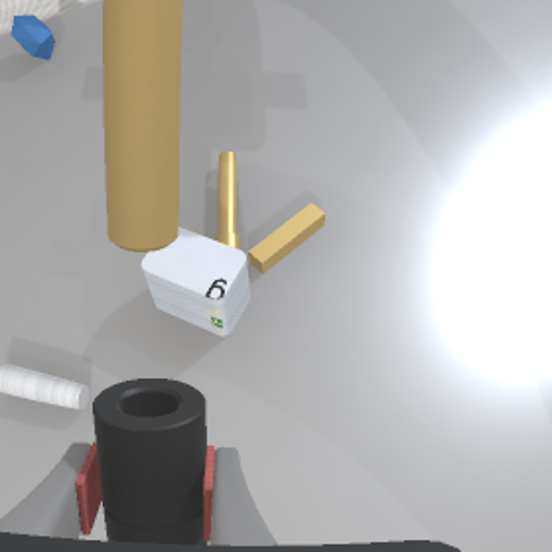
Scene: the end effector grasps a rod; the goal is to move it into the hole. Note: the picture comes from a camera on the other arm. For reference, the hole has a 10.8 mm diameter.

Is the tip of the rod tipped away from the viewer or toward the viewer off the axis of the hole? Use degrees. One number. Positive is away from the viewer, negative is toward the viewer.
+12.7
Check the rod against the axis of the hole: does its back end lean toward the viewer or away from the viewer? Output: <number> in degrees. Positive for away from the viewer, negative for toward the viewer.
-12.7
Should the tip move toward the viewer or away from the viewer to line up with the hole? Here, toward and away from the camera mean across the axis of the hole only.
away
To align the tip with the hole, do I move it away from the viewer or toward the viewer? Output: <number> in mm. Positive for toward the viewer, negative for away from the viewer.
-15
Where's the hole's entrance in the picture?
(149, 401)
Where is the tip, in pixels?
(143, 239)
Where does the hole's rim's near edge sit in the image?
(149, 415)
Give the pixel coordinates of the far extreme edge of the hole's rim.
(148, 387)
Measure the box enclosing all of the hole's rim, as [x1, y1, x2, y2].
[119, 387, 179, 415]
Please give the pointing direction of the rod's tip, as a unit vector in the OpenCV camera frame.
[-0.05, 0.87, 0.49]
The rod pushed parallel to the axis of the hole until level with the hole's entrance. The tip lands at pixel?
(151, 443)
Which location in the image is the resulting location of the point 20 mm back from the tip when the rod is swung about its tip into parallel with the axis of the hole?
(142, 94)
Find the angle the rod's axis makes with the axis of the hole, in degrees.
12.7
